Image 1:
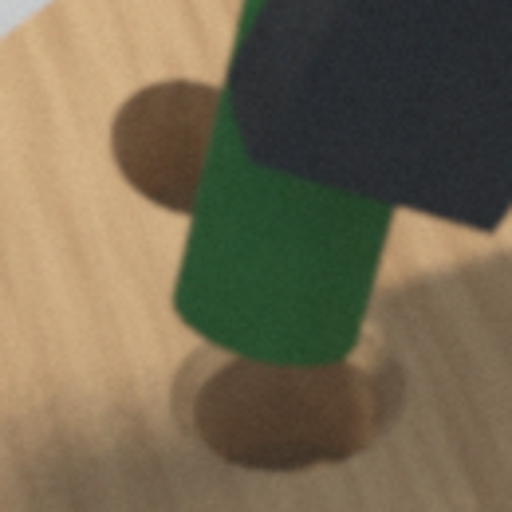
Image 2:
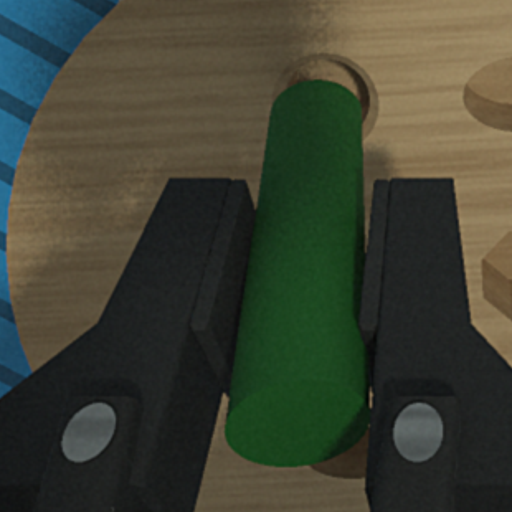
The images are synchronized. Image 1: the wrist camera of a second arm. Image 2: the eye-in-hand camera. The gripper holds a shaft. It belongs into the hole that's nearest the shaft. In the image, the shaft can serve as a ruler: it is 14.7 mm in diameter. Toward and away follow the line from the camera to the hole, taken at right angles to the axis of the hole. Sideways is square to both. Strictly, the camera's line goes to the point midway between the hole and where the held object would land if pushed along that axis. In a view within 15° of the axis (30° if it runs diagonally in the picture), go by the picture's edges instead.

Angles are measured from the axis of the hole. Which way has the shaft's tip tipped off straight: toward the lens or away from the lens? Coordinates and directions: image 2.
Toward the lens, by 12°.
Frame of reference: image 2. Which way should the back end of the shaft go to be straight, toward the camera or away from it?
Toward the camera, by 12°.
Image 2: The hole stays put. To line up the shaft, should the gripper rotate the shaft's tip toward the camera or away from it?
Rotate the tip 12° away from the camera.
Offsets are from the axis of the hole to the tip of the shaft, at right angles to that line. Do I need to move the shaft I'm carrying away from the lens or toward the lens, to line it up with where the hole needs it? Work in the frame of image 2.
I need to move it away from the lens.
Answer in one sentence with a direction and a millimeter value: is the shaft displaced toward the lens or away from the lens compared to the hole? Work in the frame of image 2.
It is displaced 1.4 mm toward the lens.
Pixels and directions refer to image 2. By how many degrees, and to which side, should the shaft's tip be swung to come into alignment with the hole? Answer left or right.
14 degrees, right
